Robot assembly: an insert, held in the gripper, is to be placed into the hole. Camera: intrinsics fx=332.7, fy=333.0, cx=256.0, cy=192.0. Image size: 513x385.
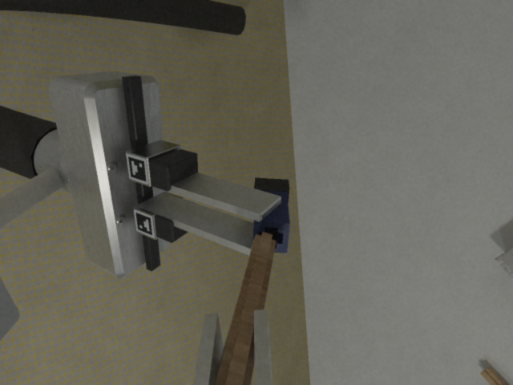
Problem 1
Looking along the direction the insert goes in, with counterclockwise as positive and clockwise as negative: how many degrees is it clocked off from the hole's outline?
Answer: -14°
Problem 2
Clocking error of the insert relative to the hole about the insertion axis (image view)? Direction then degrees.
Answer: CW 14 deg
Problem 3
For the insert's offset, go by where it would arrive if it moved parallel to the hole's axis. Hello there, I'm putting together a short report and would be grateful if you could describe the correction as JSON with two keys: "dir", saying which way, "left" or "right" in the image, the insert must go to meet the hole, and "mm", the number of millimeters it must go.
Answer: {"dir": "right", "mm": 3}
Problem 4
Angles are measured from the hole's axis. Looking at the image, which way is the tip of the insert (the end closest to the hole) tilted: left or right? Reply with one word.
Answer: right
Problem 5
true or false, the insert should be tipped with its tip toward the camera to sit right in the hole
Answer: false
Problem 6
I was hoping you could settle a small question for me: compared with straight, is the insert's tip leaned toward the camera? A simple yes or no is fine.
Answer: Yes
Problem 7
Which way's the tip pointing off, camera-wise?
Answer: Toward the camera.
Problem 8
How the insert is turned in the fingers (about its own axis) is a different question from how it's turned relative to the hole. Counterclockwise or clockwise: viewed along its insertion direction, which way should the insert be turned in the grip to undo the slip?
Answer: It should be turned counterclockwise in the grip.
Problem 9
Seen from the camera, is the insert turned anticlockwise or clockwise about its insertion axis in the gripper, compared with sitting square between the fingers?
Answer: Clockwise
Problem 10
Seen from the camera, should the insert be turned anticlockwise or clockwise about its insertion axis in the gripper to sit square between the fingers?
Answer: Anticlockwise
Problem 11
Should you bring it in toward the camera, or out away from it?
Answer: In toward the camera
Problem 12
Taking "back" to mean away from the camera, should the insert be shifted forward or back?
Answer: forward
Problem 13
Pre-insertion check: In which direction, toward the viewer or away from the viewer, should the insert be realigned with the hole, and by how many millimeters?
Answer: Toward the viewer, 1 mm
